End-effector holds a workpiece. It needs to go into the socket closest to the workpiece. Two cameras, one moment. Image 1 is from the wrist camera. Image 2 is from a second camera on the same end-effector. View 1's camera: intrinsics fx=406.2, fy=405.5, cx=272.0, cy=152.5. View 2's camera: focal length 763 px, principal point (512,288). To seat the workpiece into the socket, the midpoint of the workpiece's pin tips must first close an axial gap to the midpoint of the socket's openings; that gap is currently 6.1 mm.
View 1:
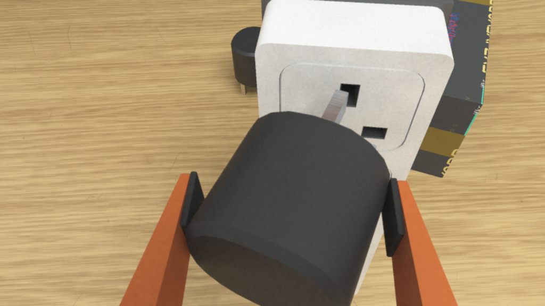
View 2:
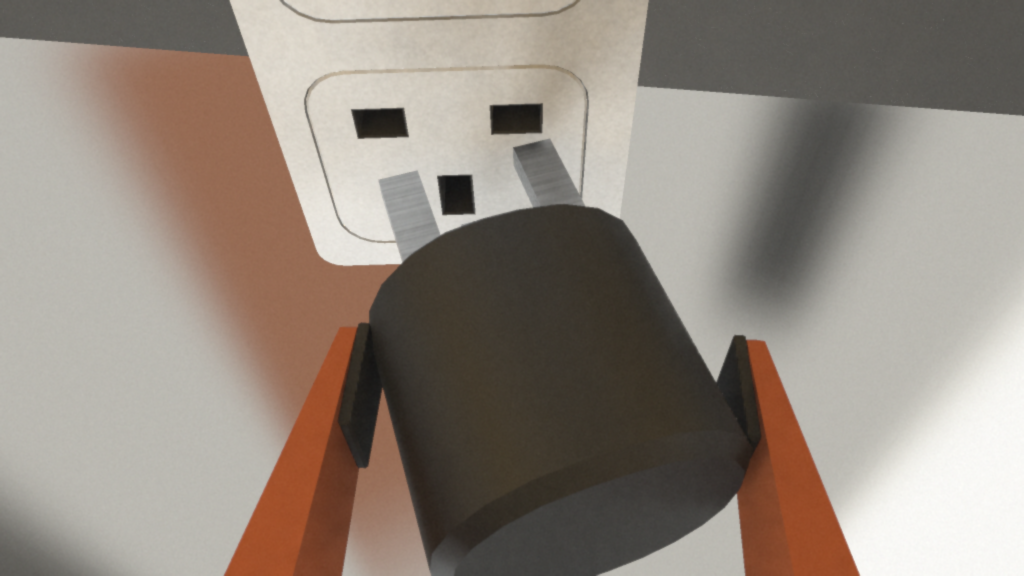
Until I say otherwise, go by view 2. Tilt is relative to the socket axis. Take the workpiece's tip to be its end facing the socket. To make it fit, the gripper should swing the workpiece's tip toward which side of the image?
Right
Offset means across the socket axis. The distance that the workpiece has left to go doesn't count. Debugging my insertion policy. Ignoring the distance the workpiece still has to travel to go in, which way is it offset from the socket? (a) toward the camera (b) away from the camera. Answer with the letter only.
b
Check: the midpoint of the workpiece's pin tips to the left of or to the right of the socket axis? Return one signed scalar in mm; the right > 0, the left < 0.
+3.0
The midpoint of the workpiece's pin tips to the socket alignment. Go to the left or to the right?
Left
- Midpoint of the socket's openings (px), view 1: (345,111)
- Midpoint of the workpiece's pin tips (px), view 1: (338,116)
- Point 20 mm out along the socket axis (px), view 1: (344,158)
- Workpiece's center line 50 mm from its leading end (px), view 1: (275,248)
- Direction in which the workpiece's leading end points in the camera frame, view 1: [0.41, -0.72, 0.56]
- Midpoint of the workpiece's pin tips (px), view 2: (469,206)
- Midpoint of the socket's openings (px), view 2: (453,164)
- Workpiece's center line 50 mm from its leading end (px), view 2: (574,467)
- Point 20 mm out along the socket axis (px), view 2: (450,254)
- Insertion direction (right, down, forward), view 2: [-0.02, -0.79, 0.61]
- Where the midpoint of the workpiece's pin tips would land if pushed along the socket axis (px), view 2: (470,180)
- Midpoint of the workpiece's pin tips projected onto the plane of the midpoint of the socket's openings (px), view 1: (339,102)
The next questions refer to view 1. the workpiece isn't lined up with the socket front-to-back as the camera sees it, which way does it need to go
back, away from the camera
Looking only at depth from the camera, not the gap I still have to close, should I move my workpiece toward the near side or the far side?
Toward the far side.
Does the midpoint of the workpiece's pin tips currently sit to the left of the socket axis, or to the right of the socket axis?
Left
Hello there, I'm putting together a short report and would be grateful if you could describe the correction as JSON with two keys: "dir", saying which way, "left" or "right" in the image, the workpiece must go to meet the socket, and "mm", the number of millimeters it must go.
{"dir": "right", "mm": 2.2}
